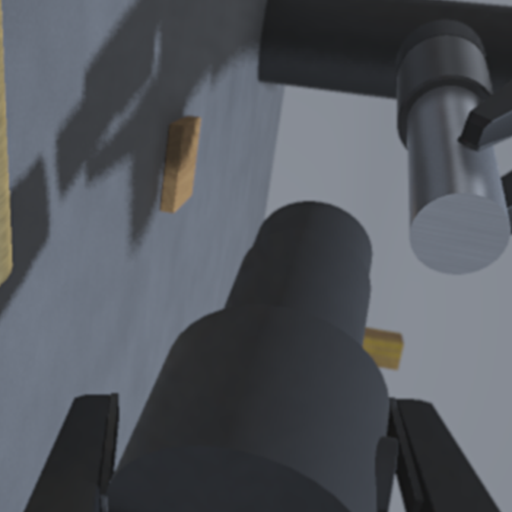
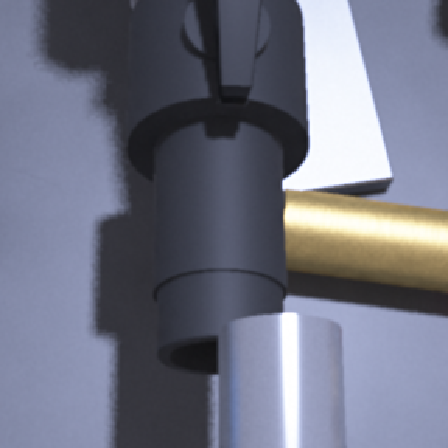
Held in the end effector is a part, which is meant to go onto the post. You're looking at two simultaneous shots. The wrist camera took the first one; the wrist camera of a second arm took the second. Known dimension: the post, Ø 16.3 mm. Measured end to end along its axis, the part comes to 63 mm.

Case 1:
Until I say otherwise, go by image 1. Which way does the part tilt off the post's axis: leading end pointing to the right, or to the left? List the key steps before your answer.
Leading end at (313, 251)
50 mm back along its center line: (255, 460)
If it were straight, that would be at (281, 465)
The difference has a component of 25.9 px to the left
At about 7.8 px/mm, that's 25.9 / 7.8 = 3.3 mm
Its tail end leans asin(3.3 / 50) = 4° that way, so its leading end points to the right
Final answer: right

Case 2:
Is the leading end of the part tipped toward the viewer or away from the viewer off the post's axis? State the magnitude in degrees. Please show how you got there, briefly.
Leading end at (313, 251)
50 mm back along its center line: (255, 460)
If it were straight, that would be at (281, 465)
The difference has a component of 2.4 px toward the viewer
At about 5.35 px/mm, that's 2.4 / 5.35 = 0.4 mm
Its tail end leans asin(0.4 / 50) = 0° that way
Final answer: 0 degrees

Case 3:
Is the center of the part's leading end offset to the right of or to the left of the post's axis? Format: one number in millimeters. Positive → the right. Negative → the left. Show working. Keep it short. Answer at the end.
Leading end at (313, 251), post at (459, 235)
Gap along the axis ≈ 2.4 mm
Pushed straight on, it lands at (314, 243)
Its miss has a component of 144.8 px to the left
Scale that way ≈ 5.92 px/mm
Offset = 144.8 / 5.92 = 24.5 mm
Final answer: -24.5

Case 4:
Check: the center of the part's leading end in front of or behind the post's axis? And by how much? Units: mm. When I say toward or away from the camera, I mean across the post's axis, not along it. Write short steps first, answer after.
Image 1: leading end at (313, 251), post at (459, 235)
Image 2: leading end at (220, 357), post at (279, 332)
Let g be the gap along the axis, d the offset away from image 1's camera, and s the offset to the right in image 1
s ≈ -24.5 mm
In image 1 it looks -0.6 mm out along the axis: 0.54 g + 0.83 d + 0.14 s = -0.6
In image 2 it looks -3.9 mm out along the axis: 0.96 g + 0.09 d + 0.26 s = -3.9
Solving: g = 2.4 mm, d = 1.8 mm
Final answer: behind, 1.8 mm
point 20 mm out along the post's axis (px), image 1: (467, 306)
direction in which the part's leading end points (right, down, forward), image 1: [0.26, -0.60, 0.76]
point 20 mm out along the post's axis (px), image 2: (276, 193)
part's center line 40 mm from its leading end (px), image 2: (218, 139)
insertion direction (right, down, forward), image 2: [0.00, 0.97, -0.23]
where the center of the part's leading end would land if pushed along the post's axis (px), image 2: (220, 372)

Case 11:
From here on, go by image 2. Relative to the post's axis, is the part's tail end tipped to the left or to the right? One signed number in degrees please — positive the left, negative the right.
+1
